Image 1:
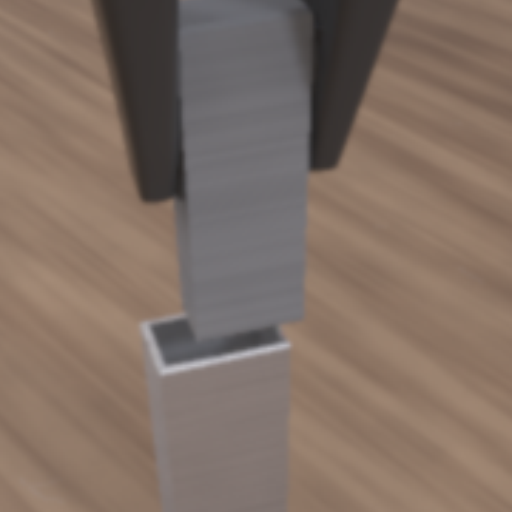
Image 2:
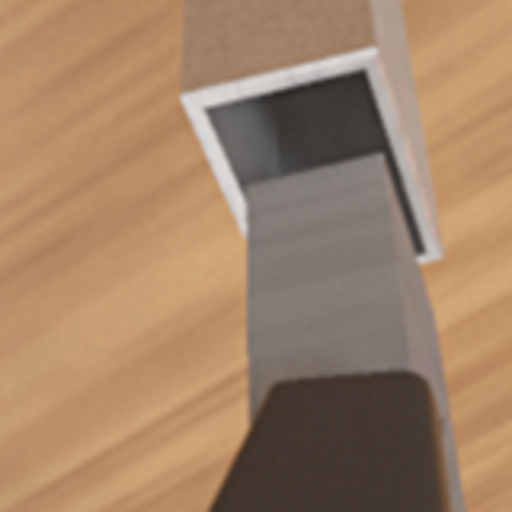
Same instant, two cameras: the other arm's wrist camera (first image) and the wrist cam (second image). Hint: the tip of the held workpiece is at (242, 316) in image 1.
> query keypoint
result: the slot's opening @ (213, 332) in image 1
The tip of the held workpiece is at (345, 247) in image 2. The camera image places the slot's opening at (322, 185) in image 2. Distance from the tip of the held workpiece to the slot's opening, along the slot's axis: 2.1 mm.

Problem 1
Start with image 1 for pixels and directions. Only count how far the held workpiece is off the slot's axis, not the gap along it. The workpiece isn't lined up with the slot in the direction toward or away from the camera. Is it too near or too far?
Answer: Too far

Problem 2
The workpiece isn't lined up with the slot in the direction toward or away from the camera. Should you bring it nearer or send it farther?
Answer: Nearer

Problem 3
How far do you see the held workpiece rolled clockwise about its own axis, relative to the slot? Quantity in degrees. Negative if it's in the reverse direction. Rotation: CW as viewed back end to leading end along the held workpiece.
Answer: 0
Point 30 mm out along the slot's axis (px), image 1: (205, 177)

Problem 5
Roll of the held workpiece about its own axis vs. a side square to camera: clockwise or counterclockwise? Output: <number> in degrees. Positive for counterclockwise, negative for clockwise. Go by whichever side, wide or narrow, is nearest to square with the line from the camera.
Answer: 16
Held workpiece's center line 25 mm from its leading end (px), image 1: (238, 187)
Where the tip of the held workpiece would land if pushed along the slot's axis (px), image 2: (343, 230)
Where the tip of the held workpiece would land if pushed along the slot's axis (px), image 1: (242, 325)
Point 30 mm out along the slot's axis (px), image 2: (346, 493)
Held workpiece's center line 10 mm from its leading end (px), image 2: (353, 337)

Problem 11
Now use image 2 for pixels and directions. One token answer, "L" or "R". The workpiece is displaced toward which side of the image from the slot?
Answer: R

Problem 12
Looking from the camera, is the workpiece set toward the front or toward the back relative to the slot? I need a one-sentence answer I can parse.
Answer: It is set toward the back.
